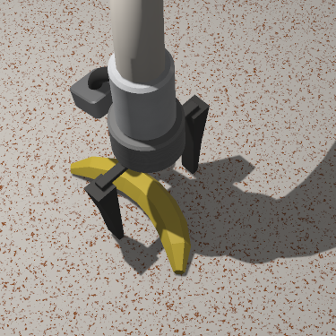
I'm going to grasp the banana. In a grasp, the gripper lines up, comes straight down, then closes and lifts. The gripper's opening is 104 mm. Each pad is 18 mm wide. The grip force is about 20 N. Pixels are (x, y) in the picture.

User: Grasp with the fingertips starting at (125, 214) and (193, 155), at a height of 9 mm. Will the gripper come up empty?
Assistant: No
